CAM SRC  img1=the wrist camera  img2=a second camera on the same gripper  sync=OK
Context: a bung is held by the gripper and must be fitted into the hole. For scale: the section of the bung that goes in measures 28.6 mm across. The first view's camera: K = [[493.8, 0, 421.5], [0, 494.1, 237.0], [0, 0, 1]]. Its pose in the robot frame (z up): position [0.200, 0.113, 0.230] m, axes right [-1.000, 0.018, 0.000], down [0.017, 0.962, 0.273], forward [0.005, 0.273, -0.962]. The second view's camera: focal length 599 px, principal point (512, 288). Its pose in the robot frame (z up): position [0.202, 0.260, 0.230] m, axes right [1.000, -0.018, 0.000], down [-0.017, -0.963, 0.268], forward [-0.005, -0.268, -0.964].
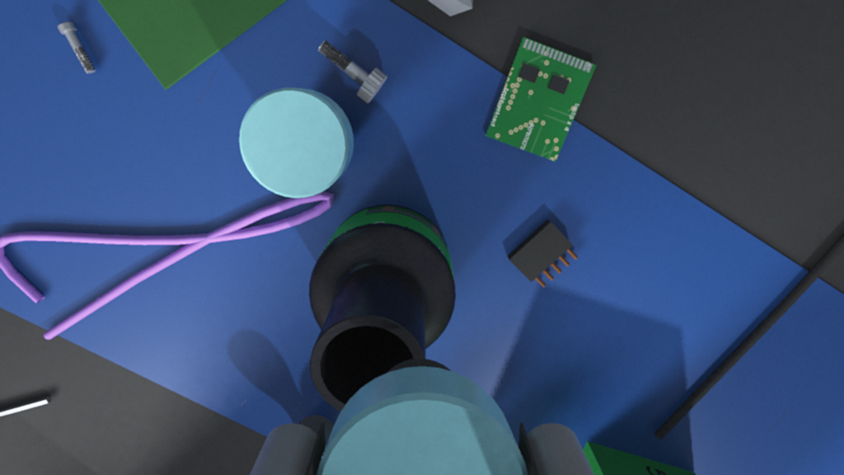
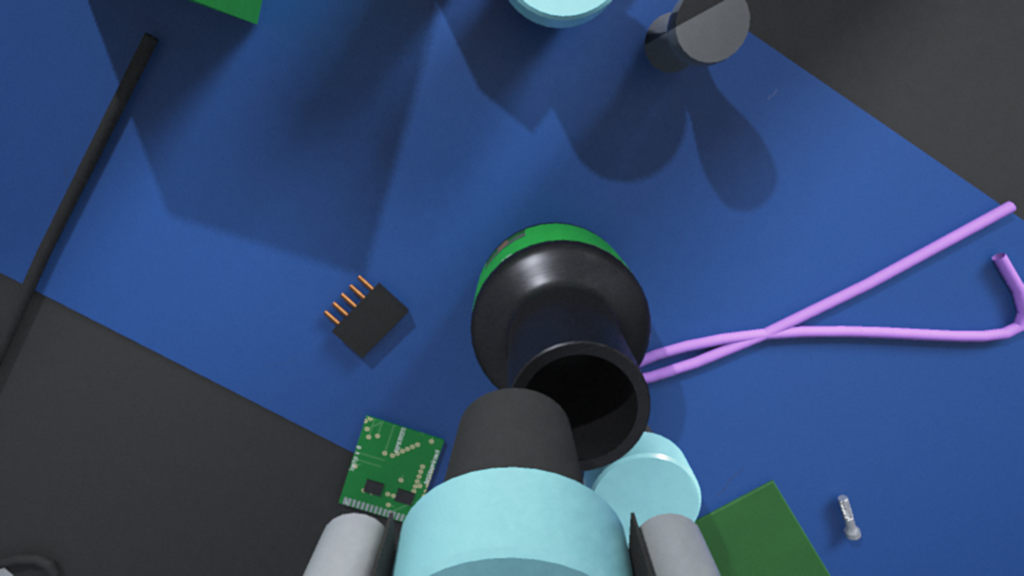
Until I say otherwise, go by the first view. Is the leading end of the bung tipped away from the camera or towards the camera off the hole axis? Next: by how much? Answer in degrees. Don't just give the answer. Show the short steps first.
If it were straight, the bung would be seen about 34° from end-on
It's seen about 22° from end-on
Its back end leans 34 - 22 = 12° towards the camera, so its leading end points away from the camera
=> away, 12°

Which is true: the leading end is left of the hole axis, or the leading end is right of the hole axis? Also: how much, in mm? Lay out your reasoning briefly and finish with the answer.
Leading end at (419, 402), hole at (367, 369)
Gap along the axis ≈ 14.8 mm
Pushed straight in, it lands at (420, 373)
Its miss has a component of 52.7 px right
Scale that way ≈ 3.29 px/mm
Offset = 52.7 / 3.29 = 16.0 mm
=> right, 16.0 mm
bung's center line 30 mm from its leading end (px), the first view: (421, 457)
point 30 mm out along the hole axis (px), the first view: (354, 433)
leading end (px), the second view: (514, 433)
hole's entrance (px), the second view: (579, 409)
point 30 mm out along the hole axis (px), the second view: (595, 479)
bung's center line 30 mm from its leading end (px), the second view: (512, 549)
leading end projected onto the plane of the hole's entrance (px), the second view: (514, 402)

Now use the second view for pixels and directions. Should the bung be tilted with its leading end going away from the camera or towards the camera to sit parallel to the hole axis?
away

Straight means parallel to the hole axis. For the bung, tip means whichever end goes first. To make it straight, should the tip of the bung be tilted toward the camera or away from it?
The tip should be tilted 12° away from the camera.
